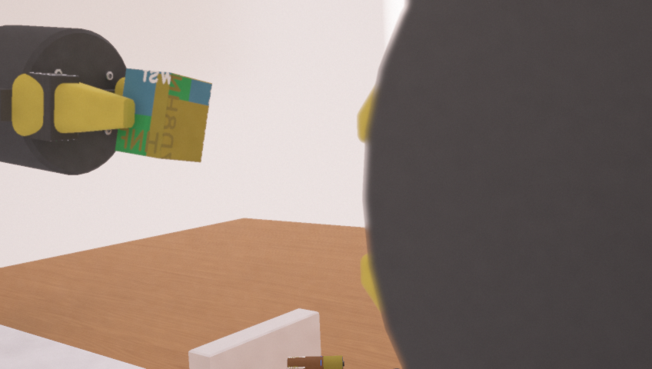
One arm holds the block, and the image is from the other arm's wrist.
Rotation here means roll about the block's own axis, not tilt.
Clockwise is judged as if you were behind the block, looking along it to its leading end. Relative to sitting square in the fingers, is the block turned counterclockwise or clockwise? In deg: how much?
counterclockwise, 8°
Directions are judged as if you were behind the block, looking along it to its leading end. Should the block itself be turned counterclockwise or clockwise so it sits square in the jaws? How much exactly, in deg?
clockwise, 8°
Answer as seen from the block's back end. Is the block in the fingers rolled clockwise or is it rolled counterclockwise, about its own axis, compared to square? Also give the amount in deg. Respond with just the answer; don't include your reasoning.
counterclockwise, 8°
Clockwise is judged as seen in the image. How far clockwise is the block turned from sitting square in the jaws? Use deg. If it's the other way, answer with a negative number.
+8
